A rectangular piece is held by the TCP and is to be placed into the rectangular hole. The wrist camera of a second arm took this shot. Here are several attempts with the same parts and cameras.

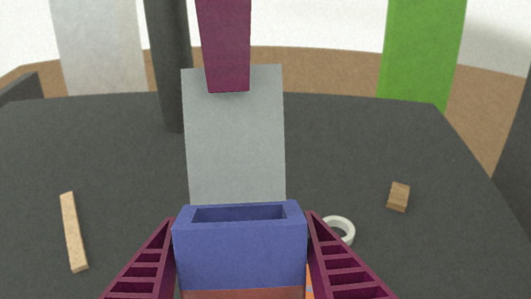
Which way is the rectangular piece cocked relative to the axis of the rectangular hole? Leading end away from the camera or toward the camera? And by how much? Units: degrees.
0°

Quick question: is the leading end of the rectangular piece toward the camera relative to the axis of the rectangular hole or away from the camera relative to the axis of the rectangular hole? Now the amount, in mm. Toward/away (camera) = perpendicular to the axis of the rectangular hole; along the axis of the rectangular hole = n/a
0 mm

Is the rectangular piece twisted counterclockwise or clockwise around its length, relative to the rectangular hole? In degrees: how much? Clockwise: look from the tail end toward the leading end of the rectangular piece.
0°

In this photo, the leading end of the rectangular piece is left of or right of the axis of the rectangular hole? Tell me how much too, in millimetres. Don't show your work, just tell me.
0 mm
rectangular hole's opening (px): (239, 213)
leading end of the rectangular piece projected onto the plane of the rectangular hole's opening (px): (239, 213)
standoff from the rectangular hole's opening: 6 mm

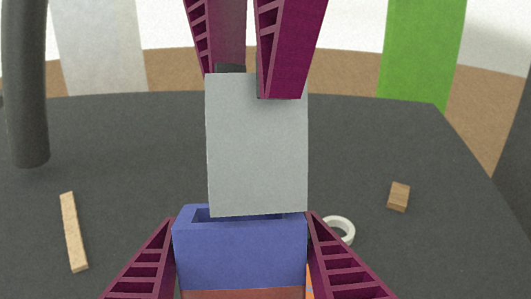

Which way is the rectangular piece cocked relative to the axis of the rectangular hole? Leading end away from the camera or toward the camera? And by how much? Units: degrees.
toward, 2°

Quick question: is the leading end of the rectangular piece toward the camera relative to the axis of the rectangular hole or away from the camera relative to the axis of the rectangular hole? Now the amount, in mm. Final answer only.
toward, 4 mm

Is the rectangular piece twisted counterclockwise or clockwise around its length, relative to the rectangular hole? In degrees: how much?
counterclockwise, 8°

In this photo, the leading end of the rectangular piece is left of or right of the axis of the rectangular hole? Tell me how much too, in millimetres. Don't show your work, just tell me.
right, 6 mm
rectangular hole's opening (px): (239, 213)
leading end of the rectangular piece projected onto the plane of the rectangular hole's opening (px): (256, 216)
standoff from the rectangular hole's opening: 3 mm

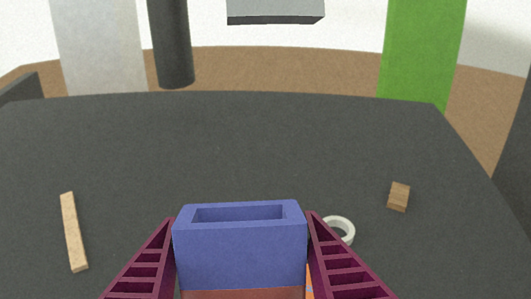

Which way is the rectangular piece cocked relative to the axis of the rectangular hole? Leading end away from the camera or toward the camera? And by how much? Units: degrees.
away, 2°

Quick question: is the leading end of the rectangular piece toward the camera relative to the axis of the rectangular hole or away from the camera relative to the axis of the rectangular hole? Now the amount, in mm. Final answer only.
away, 1 mm

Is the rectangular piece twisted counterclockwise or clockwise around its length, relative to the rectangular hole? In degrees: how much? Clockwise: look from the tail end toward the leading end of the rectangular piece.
counterclockwise, 3°

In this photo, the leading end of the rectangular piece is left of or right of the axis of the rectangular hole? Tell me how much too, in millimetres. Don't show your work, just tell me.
right, 15 mm
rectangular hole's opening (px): (239, 213)
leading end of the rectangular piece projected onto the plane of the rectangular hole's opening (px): (280, 211)
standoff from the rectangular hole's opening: 68 mm

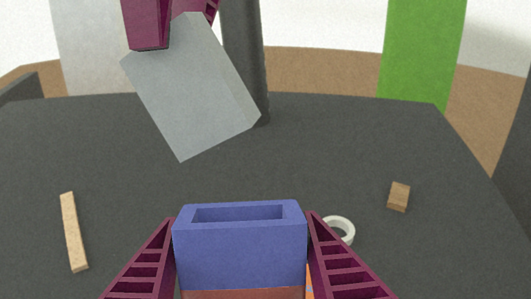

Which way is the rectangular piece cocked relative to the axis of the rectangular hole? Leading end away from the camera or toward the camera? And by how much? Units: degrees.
away, 4°

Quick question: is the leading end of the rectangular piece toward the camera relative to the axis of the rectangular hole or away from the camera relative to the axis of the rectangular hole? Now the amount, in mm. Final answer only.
away, 11 mm

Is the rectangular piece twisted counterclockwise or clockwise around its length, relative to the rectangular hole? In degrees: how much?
clockwise, 19°

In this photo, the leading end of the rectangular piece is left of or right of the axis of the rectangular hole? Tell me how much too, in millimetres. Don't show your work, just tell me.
left, 5 mm
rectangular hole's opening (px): (239, 213)
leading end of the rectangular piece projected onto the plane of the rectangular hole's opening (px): (224, 205)
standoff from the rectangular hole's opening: 26 mm

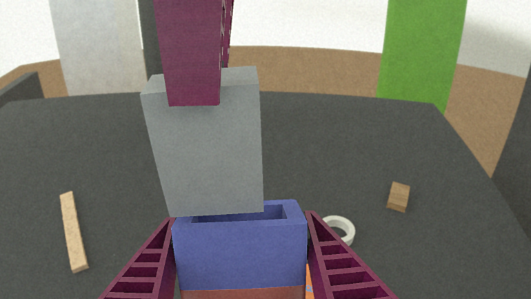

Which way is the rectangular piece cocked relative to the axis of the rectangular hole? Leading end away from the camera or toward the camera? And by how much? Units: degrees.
away, 24°

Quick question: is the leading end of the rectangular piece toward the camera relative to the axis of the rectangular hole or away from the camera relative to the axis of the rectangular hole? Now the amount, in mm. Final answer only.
toward, 1 mm

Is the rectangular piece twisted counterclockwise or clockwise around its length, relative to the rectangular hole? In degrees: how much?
0°

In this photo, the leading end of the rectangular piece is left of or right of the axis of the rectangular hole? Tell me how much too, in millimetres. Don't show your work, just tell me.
left, 8 mm
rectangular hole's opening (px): (239, 213)
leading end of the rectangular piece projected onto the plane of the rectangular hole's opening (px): (218, 215)
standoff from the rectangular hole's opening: 6 mm

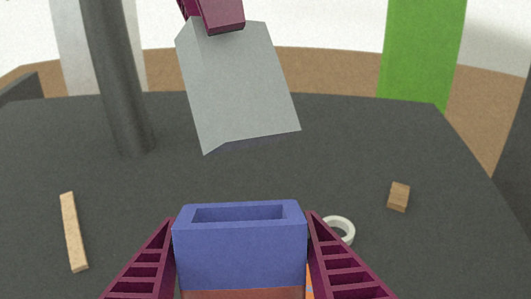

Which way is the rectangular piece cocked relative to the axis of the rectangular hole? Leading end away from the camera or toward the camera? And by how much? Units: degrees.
toward, 16°

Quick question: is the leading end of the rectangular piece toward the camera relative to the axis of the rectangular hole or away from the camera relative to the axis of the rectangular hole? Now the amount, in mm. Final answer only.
toward, 1 mm

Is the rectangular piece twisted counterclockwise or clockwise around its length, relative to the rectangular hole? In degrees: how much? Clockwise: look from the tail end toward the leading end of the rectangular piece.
counterclockwise, 35°

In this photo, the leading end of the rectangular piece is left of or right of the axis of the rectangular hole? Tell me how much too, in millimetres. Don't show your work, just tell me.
right, 6 mm
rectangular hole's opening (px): (239, 213)
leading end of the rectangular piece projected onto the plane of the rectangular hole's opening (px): (256, 212)
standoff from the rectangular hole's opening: 26 mm

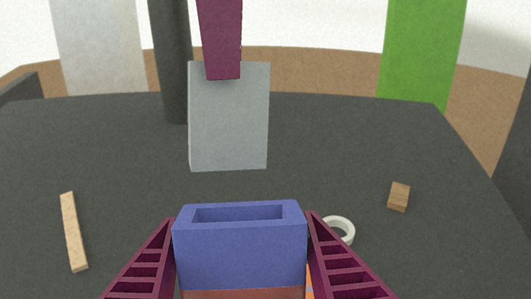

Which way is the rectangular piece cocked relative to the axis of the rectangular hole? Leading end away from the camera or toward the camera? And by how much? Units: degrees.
away, 6°

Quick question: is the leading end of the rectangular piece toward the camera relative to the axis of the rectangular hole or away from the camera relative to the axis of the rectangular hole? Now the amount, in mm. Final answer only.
away, 31 mm

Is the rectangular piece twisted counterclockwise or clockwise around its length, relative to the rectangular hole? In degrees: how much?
counterclockwise, 13°

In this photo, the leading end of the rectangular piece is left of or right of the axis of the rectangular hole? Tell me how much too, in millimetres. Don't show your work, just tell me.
left, 4 mm
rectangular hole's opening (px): (239, 213)
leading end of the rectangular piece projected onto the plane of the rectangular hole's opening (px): (227, 191)
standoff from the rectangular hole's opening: 12 mm

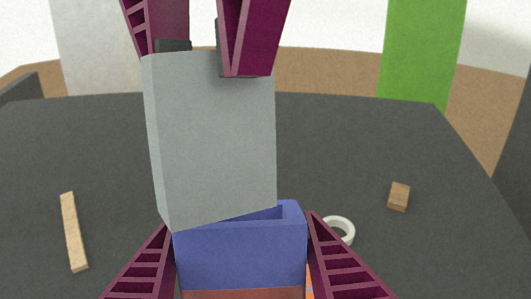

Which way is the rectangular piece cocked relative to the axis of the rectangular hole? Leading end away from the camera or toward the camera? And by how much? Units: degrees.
away, 7°

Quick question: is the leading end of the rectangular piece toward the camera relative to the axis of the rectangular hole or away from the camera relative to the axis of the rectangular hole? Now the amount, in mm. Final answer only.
toward, 21 mm

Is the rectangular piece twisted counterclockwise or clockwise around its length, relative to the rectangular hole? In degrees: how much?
counterclockwise, 26°

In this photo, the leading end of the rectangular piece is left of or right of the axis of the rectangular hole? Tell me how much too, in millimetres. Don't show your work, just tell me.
left, 7 mm
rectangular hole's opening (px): (239, 213)
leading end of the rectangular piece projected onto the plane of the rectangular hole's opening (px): (218, 236)
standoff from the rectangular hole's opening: 9 mm
